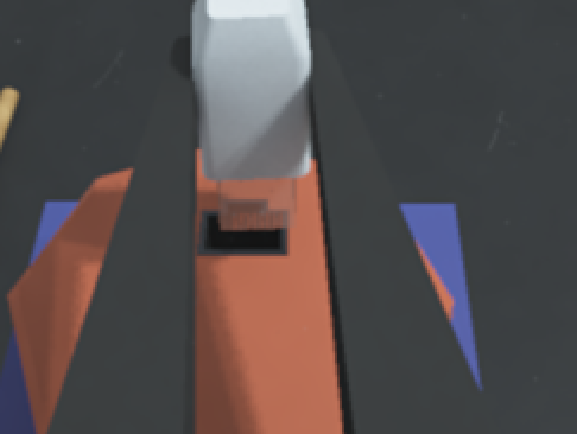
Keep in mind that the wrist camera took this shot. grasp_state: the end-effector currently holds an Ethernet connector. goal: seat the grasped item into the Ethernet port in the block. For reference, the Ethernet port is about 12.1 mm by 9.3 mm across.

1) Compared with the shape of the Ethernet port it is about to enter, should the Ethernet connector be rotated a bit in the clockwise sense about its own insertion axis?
Yes
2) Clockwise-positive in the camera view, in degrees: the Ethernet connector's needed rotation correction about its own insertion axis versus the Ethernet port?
4°
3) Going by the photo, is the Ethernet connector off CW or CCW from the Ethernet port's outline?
It's off 4° CCW.
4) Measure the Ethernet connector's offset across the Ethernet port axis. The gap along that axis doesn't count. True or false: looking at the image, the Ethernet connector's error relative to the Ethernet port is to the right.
True
